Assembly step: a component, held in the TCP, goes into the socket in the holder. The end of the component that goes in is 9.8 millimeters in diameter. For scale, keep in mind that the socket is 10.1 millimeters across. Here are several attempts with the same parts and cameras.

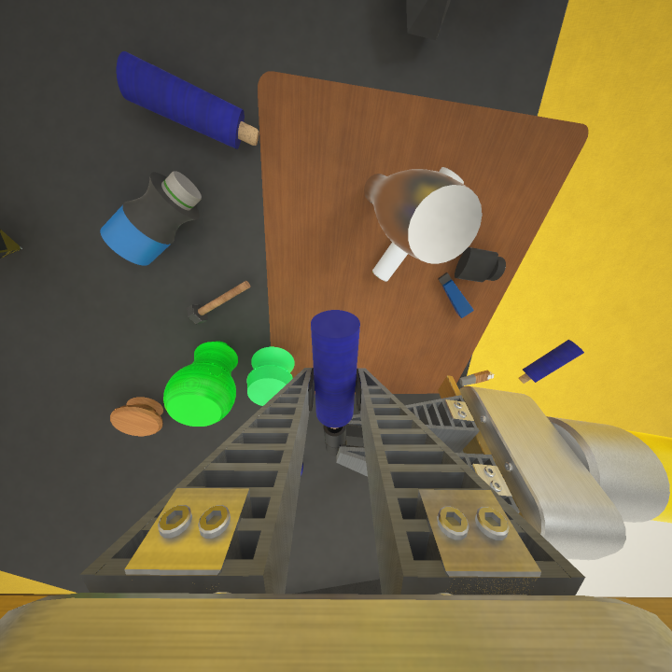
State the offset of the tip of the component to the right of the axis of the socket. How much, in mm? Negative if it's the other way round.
0
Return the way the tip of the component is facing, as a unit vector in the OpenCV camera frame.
[-0.01, 0.80, 0.60]

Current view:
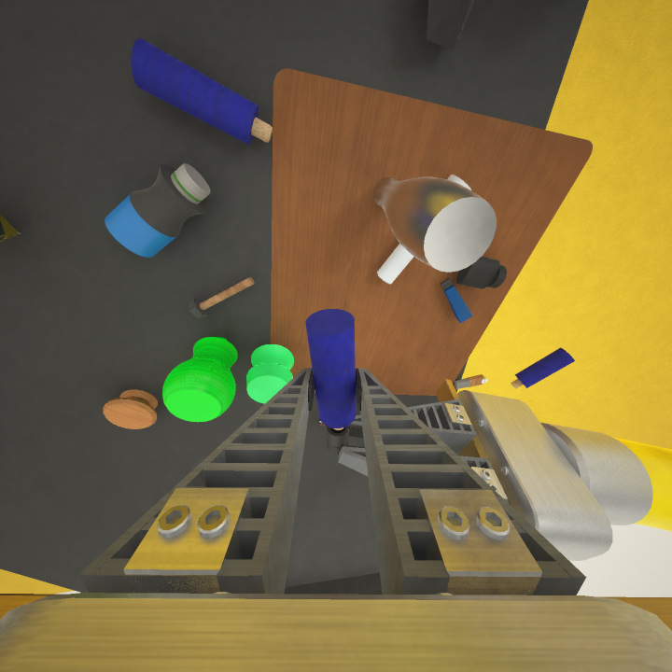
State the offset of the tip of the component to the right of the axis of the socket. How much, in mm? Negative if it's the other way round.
0
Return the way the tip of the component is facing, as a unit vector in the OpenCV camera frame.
[0.06, 0.82, 0.57]

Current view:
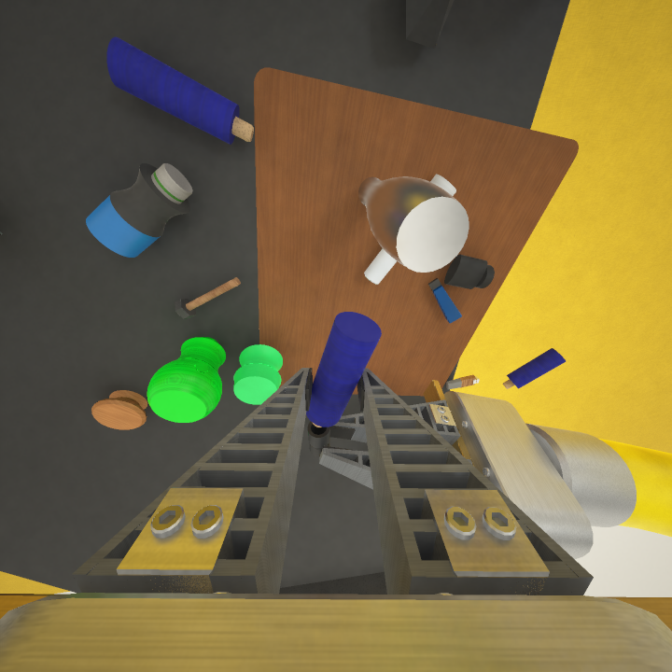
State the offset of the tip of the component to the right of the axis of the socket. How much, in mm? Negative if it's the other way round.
0
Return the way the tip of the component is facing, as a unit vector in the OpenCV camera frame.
[-0.28, 0.76, 0.58]

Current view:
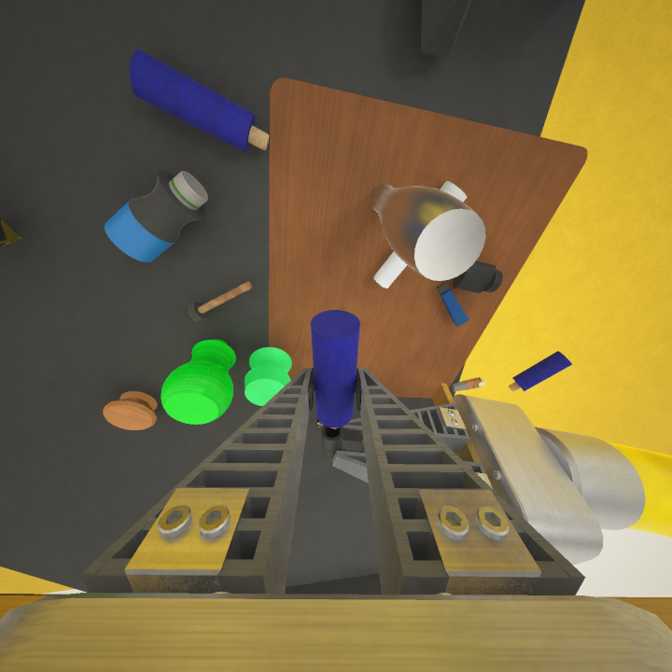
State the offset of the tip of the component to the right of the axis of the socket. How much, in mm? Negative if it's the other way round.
1
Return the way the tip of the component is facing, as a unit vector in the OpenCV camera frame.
[-0.01, 0.80, 0.60]

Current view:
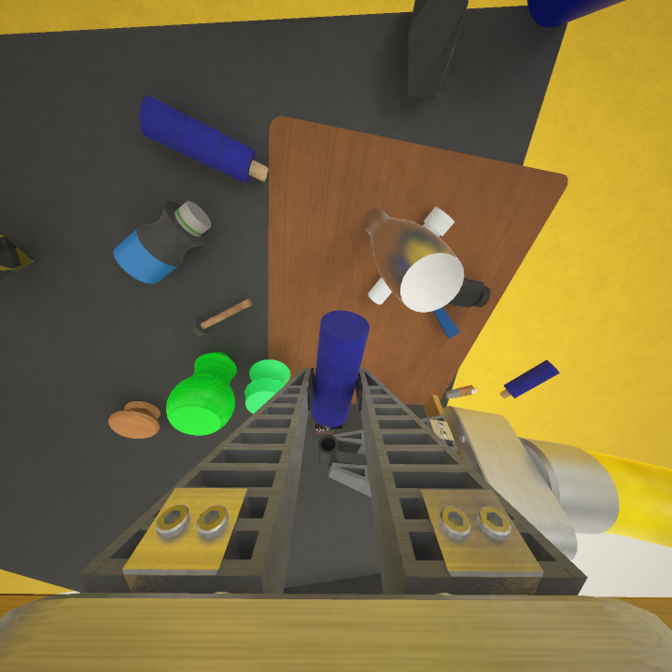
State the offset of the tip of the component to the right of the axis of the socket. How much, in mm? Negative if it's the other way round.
0
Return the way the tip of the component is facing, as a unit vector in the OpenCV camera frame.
[-0.12, 0.79, 0.61]

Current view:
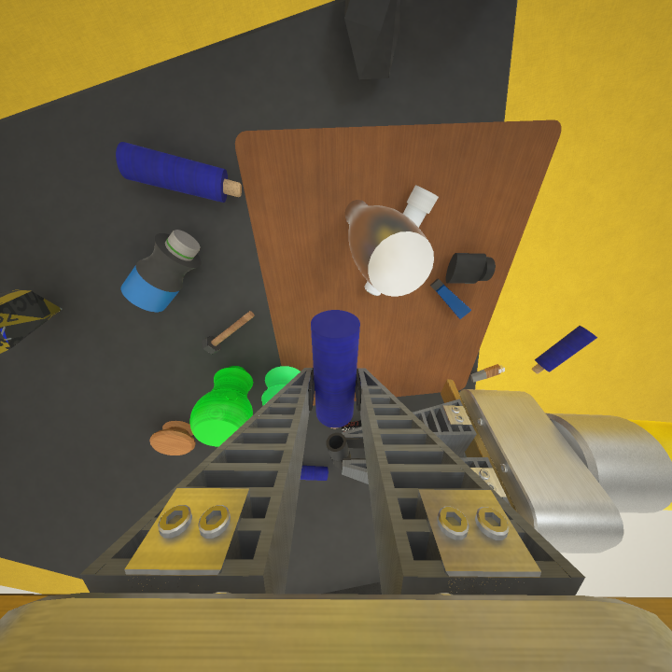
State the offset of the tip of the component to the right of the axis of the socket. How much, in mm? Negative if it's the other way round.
3
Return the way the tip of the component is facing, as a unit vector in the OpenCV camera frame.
[-0.01, 0.80, 0.60]

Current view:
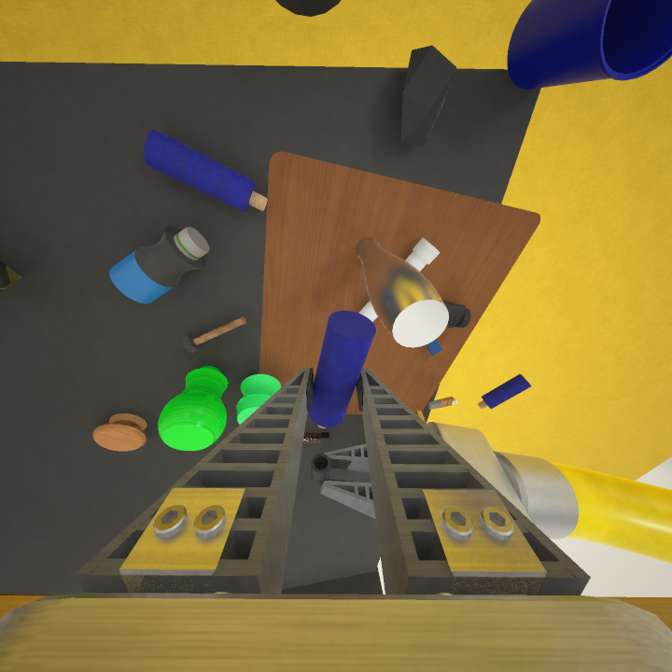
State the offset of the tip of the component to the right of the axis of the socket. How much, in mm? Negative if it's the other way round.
0
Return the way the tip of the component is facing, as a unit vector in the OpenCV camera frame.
[-0.21, 0.78, 0.59]
